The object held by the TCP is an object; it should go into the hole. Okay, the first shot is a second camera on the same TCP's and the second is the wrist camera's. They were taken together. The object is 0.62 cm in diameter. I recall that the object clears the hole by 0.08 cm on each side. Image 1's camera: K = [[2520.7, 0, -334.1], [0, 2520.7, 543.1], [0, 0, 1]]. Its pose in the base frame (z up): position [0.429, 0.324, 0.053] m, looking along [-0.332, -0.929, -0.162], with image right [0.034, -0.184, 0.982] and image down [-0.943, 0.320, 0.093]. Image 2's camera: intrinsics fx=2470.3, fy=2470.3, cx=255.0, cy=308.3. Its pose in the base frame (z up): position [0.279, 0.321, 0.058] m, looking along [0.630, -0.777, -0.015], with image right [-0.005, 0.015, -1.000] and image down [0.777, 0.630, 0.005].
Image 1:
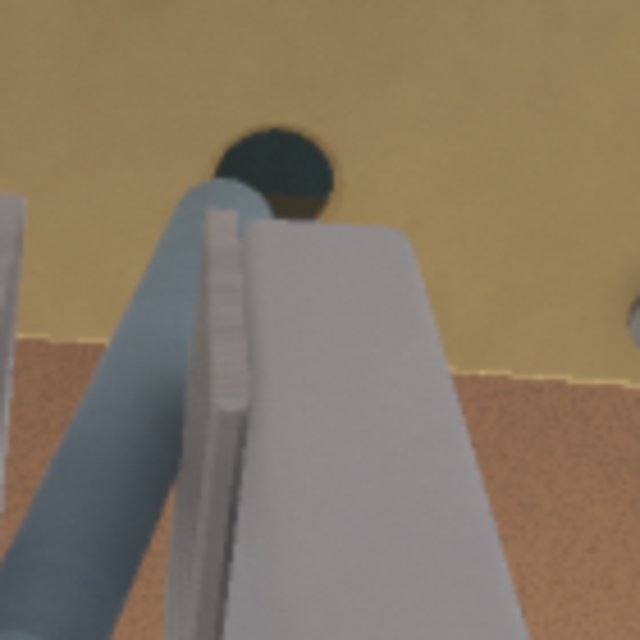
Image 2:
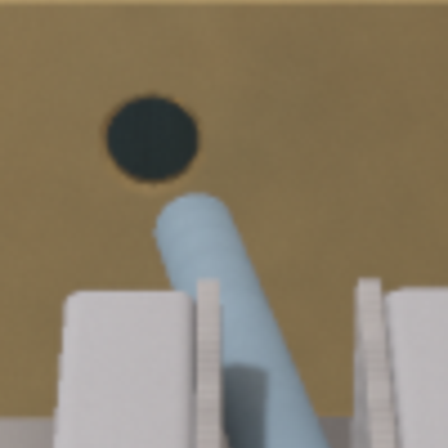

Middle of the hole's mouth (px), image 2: (152, 144)
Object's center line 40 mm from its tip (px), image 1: (81, 541)
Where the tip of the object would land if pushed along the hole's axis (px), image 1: (223, 150)
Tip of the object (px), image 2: (194, 230)
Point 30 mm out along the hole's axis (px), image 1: (279, 404)
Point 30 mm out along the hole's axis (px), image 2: (143, 302)
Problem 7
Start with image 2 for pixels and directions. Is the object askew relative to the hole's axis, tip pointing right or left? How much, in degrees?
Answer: Left, 10°
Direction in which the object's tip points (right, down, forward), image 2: [-0.18, -0.44, 0.88]
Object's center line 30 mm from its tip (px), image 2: (265, 412)
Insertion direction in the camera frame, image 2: [-0.02, -0.44, 0.90]
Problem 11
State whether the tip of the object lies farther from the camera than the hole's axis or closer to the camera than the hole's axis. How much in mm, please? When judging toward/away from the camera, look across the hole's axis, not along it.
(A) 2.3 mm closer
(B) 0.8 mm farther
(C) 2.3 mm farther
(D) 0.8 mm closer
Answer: C
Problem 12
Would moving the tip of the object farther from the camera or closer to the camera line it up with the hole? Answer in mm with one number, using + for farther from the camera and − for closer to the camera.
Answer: -2.3
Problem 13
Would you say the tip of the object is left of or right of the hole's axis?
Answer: Right
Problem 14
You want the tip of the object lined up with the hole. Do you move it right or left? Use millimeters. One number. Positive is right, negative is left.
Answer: -3.6
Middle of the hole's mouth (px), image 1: (272, 188)
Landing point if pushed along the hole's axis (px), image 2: (195, 171)
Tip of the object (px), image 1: (222, 226)
